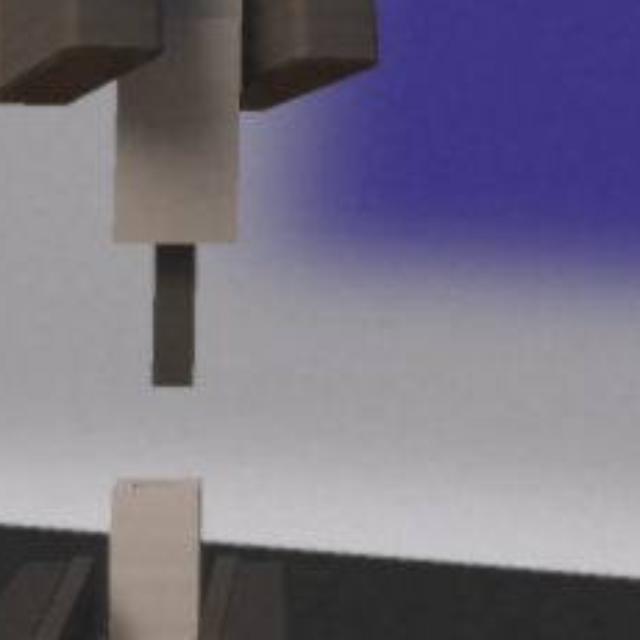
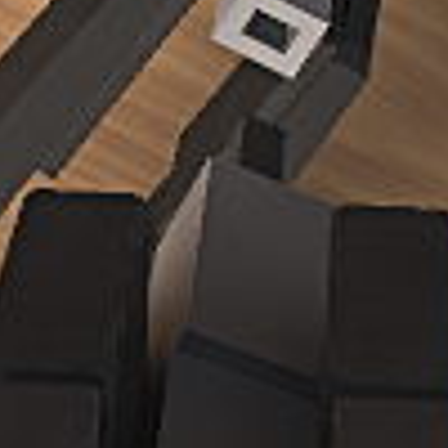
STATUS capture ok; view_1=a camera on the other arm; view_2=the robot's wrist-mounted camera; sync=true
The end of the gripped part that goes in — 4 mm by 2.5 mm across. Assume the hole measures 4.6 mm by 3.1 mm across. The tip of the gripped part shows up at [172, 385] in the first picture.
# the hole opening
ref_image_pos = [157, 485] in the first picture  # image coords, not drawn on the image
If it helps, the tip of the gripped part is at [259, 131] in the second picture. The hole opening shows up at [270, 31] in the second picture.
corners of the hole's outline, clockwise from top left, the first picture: [135, 482], [181, 481], [179, 487], [132, 488]
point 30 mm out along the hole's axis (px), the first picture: [160, 177]
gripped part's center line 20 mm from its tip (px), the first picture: [177, 176]
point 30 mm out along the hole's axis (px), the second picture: [244, 234]
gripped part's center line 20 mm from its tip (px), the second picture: [243, 276]
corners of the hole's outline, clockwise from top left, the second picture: [256, 8], [301, 30], [284, 55], [240, 33]
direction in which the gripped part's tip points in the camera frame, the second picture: [-0.03, -0.49, 0.87]
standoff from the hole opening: 10.0 mm
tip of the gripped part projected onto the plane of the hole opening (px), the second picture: [267, 68]
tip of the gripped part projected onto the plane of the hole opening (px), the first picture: [171, 492]

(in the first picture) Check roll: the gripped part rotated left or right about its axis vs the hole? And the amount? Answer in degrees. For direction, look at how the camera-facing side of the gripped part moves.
Hard to tell from this view: somewhere between 13.0° left and 14.0° right. I'd look again from closer, or from another side.

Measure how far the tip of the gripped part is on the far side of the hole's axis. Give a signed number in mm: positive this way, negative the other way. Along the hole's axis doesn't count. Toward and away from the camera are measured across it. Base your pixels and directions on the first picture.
-3.7

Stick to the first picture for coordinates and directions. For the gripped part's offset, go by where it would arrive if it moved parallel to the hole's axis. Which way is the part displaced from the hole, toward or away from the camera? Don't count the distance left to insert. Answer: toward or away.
toward

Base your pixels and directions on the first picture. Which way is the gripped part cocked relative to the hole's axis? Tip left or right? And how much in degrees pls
0.7° left

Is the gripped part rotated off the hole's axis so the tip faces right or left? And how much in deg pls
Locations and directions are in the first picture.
0.7° left

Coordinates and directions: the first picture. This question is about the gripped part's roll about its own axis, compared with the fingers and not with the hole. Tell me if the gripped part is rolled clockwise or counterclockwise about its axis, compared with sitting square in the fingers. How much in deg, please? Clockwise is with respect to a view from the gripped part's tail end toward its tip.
Unclear from this view: probably between 36.0° clockwise and 8.0° clockwise. I'd look again from closer, or from another side.

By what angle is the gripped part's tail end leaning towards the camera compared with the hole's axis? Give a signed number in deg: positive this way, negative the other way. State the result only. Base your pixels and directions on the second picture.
-0.2

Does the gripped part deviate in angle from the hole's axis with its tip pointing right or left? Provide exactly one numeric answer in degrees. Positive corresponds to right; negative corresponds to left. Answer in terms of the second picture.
-0.6
